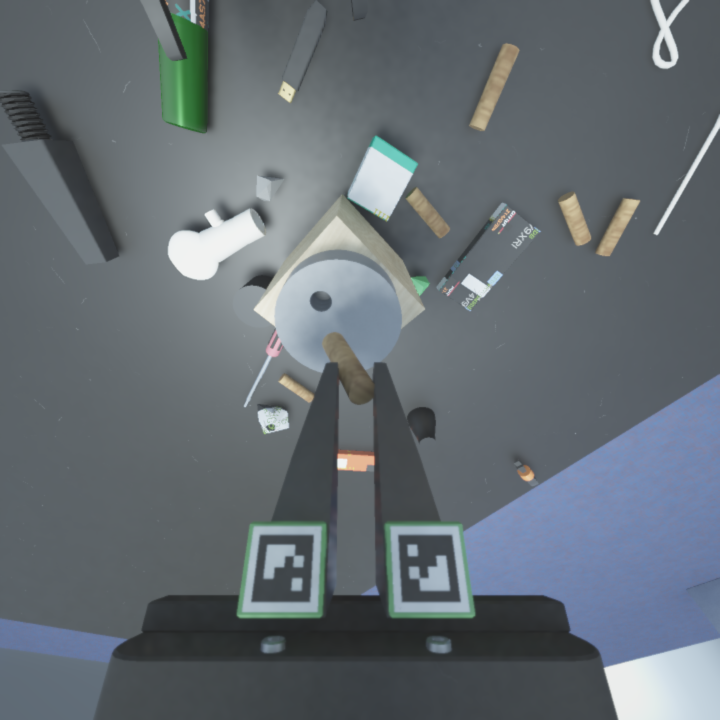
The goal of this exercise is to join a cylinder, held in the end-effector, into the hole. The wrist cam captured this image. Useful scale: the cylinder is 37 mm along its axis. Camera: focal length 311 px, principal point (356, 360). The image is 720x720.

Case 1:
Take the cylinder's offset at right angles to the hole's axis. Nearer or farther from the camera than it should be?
farther
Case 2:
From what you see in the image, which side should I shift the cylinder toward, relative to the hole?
The left
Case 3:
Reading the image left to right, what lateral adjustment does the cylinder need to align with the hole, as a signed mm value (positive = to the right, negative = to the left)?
-8.3 mm
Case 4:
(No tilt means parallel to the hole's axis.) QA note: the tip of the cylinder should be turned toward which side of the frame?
Right
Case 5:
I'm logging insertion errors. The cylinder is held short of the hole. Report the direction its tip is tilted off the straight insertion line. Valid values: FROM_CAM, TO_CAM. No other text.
FROM_CAM
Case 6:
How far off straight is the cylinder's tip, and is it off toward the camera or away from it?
5°, away from the camera
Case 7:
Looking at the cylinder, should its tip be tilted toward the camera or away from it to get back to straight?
toward
